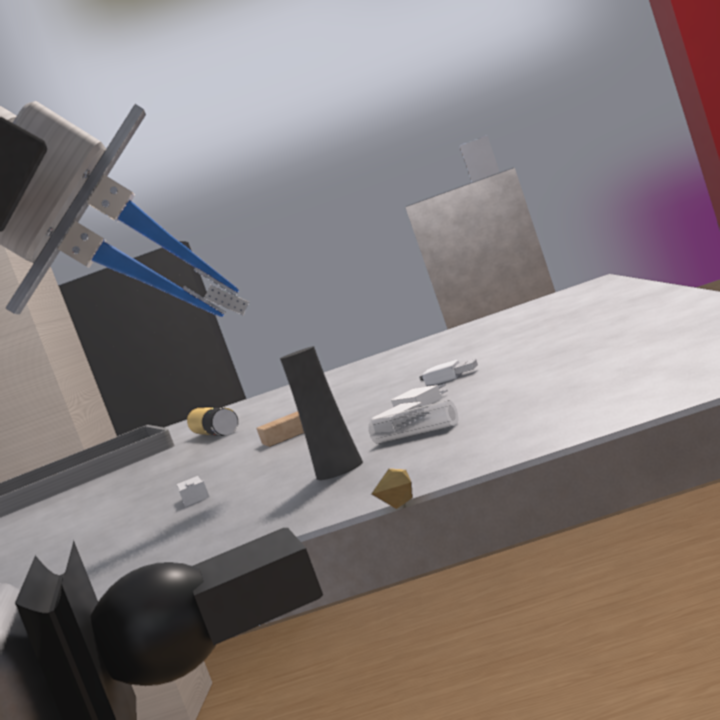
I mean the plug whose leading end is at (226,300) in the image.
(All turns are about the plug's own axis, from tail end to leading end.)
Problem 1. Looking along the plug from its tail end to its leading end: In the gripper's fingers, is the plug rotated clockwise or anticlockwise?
clockwise

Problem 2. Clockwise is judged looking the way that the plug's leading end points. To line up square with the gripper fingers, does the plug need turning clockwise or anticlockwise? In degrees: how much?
anticlockwise, 8°

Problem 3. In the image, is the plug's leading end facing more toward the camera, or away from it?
toward

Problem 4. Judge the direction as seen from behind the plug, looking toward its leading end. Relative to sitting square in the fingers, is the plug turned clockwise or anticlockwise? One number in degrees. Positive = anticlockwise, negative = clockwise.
-8
